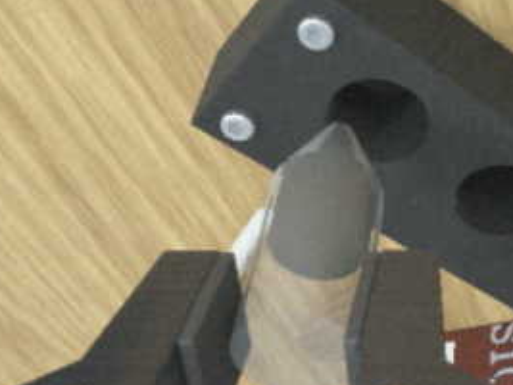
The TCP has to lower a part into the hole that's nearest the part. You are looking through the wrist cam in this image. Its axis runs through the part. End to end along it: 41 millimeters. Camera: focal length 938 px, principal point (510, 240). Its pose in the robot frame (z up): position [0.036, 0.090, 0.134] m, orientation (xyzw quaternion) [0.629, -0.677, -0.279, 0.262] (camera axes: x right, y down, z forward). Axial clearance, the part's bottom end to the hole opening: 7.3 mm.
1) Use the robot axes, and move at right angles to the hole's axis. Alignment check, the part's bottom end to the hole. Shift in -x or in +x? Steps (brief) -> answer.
Move right ≈ 5.2 mm, along [-0.31, -0.95, 0.00]
Move away from the camera ≈ 2.6 mm, along [-0.95, 0.31, 0.00]
x: 5.2 × -0.31 + 2.6 × -0.95 = -4.1 mm
Answer: -x

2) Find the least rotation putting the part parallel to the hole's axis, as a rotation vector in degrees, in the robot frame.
[-1, -1, 0]

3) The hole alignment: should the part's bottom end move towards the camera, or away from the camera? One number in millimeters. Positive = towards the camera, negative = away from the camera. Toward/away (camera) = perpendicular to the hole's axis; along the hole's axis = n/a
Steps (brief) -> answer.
Tip at (339, 132), hole at (377, 122)
Gap along the axis ≈ 7.3 mm
Pushed straight in, it lands at (346, 102)
Its miss has a component of 13.4 px towards the camera
Scale that way ≈ 5.24 px/mm
Offset = 13.4 / 5.24 = 2.6 mm
Answer: -2.6

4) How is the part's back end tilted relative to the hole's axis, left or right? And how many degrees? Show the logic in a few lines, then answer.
Tip at (339, 132)
30 mm back along its center line: (310, 285)
If it were straight, that would be at (309, 287)
The difference has a component of 1.3 px right
At about 8.39 px/mm, that's 1.3 / 8.39 = 0.2 mm
Its back end leans asin(0.2 / 30) = 0° that way
Answer: 0°

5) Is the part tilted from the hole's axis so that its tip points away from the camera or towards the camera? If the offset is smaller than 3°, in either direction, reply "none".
none

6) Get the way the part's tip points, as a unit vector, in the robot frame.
[-0.01, 0.01, -1.00]

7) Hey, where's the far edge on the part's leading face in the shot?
(338, 142)

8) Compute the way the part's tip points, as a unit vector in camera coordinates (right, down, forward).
[-0.01, -0.70, 0.72]

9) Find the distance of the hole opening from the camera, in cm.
14.6 cm

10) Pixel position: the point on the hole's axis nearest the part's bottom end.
(373, 152)
